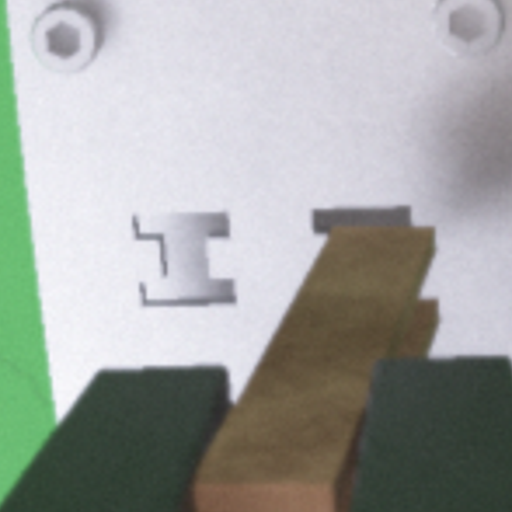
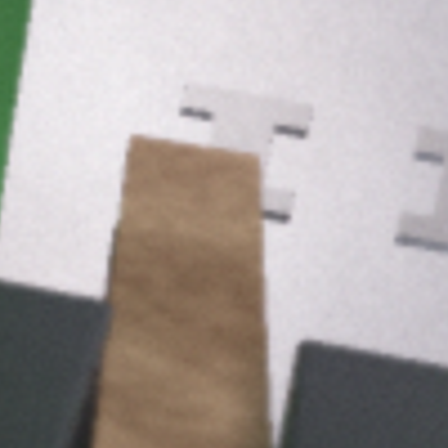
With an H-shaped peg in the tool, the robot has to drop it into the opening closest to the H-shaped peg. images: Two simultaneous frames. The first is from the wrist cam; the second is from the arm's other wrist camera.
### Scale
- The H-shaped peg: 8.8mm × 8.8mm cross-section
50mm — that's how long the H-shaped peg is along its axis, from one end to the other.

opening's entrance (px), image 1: (363, 254)
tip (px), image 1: (387, 274)
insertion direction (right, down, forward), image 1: [0.01, -0.39, 0.92]
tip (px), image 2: (183, 203)
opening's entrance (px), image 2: (237, 153)
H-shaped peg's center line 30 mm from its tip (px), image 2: (175, 396)
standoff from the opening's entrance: 9 mm
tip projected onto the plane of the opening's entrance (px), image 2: (192, 161)
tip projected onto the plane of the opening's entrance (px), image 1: (396, 241)
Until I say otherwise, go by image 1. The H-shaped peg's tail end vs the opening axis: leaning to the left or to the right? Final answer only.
left
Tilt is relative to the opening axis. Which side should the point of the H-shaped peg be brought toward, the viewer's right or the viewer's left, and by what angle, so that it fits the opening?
The viewer's left, 3°
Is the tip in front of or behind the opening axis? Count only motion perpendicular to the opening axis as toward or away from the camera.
in front
